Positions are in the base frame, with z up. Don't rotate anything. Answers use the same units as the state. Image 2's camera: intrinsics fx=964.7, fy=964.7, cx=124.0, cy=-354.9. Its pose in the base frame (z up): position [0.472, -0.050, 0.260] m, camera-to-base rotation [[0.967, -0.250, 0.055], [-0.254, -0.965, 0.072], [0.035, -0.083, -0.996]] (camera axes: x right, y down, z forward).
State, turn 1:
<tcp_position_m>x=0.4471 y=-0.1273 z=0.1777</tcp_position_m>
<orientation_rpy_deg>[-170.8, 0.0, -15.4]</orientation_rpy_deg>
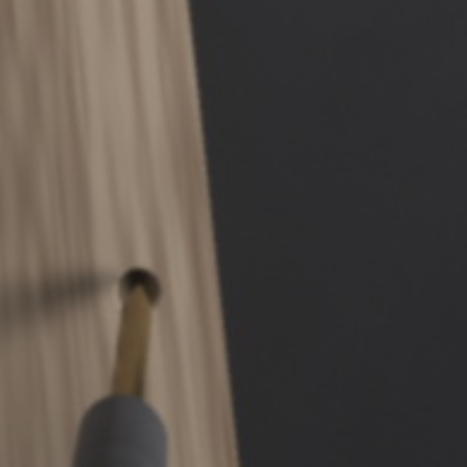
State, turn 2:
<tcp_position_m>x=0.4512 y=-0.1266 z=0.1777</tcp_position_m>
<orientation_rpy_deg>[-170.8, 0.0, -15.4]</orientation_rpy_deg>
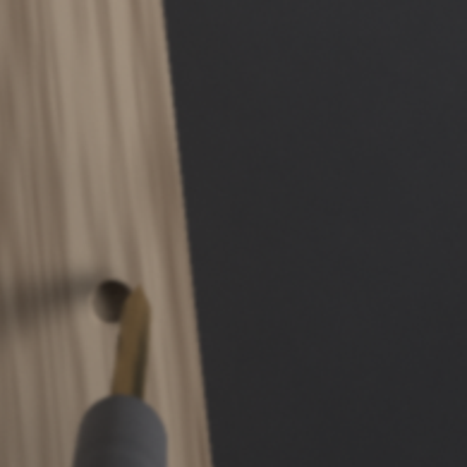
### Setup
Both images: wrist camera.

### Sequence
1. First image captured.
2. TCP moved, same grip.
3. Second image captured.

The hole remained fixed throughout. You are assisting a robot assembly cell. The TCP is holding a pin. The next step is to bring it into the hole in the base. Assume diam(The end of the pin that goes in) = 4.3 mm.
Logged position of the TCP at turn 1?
x=0.4471 y=-0.1273 z=0.1777
